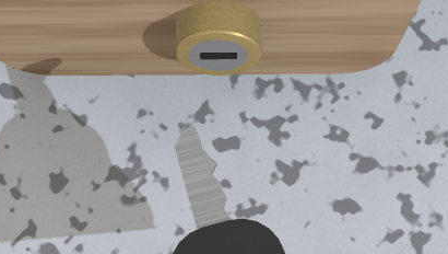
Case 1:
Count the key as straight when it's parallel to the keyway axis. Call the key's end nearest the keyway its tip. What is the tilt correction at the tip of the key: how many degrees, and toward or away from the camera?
2° away from the camera

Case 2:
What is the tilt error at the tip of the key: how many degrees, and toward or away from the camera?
2° toward the camera

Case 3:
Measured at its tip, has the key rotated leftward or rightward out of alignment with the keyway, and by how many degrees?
Leftward, 16°

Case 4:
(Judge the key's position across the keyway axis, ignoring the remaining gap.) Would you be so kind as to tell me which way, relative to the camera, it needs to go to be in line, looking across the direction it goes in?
Away from the camera

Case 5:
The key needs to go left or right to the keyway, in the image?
Right

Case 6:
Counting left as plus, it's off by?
6.4 mm
